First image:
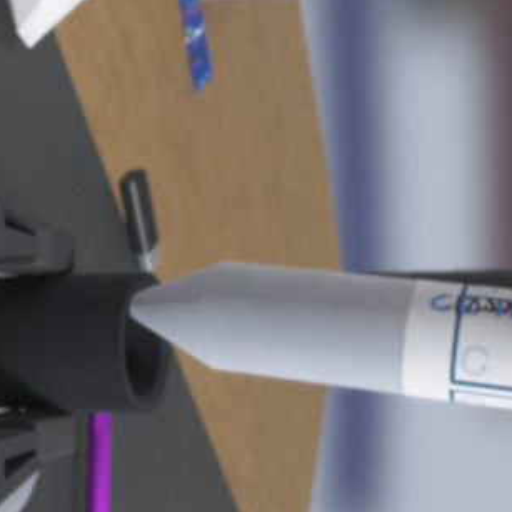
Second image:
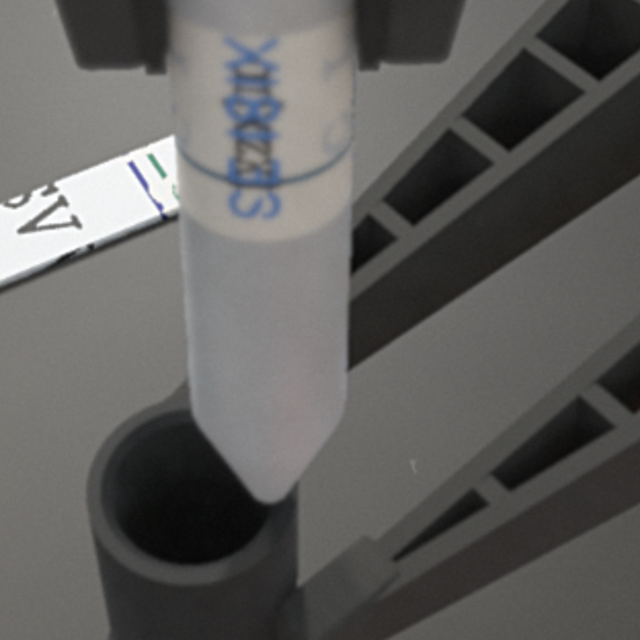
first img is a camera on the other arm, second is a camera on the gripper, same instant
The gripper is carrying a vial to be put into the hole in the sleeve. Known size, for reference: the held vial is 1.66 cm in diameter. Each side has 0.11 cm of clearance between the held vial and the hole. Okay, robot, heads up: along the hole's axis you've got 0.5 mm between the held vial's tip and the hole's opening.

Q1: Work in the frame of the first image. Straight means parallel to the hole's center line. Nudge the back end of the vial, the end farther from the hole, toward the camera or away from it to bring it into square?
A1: Away from it
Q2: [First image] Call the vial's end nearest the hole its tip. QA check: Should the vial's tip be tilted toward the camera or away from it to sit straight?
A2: The tip should be tilted 6° toward the camera.
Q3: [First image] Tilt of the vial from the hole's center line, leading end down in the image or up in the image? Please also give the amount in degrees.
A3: Up, 7°
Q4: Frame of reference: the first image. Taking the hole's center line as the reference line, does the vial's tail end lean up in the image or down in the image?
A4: Down
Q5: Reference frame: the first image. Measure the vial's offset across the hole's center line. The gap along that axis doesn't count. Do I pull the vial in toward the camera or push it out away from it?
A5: Push it out away from the camera, 6.4 mm.
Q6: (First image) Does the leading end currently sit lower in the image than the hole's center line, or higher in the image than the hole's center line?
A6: Higher
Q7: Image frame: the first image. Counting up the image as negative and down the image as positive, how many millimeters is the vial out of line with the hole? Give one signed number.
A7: -6.1 mm
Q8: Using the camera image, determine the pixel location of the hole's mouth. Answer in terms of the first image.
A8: (148, 342)
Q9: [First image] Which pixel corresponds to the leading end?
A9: (136, 305)
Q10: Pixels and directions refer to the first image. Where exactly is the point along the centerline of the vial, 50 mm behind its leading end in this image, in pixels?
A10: (449, 341)
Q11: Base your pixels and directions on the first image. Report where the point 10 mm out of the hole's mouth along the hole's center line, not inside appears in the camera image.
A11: (204, 342)
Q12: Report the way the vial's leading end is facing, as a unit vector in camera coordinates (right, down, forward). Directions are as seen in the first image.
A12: [-0.94, -0.12, 0.32]
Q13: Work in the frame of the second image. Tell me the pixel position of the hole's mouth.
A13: (192, 486)
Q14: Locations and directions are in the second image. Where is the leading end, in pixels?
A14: (269, 487)
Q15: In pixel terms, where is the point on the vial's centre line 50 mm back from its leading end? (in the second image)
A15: (263, 140)
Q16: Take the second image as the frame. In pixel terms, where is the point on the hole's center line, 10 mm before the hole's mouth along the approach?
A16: (187, 438)
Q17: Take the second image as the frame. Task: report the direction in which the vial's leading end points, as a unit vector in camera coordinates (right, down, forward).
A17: [0.02, 0.79, 0.61]
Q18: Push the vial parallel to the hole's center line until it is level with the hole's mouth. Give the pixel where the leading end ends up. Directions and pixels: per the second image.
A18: (269, 489)
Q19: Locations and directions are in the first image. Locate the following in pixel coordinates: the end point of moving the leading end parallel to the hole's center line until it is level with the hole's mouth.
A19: (133, 305)
